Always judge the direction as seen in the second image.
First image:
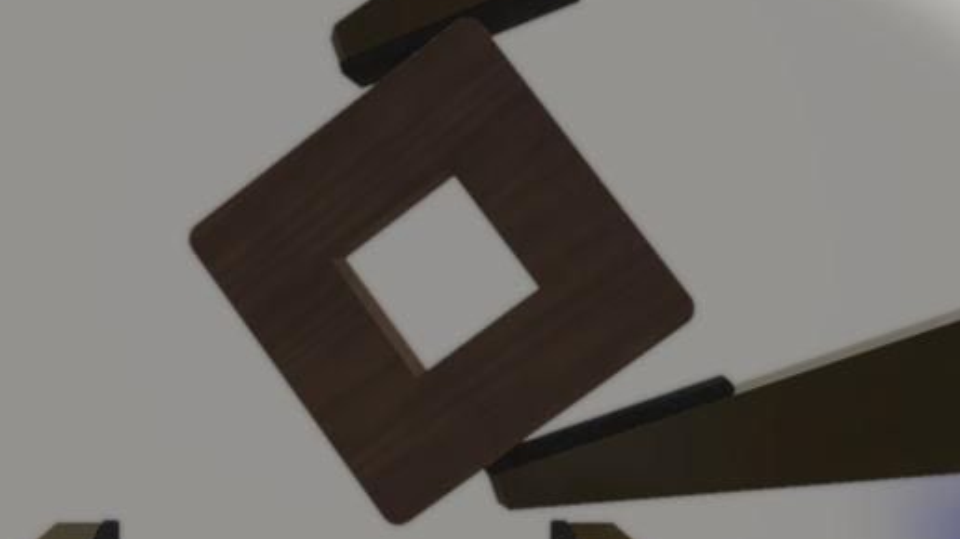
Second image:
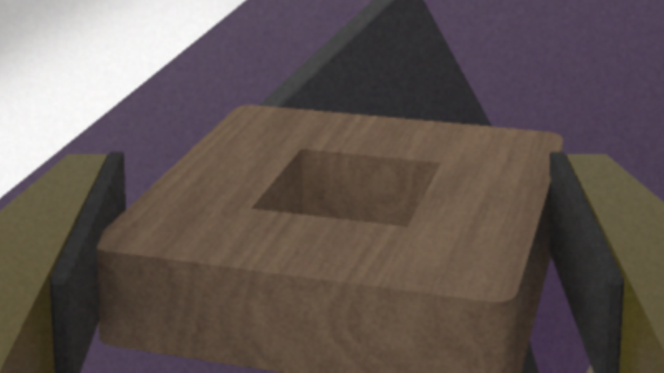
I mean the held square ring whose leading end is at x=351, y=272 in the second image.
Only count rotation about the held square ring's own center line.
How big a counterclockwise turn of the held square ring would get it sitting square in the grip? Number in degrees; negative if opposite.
17
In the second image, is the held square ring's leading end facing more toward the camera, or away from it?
Away
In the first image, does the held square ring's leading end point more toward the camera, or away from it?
Toward
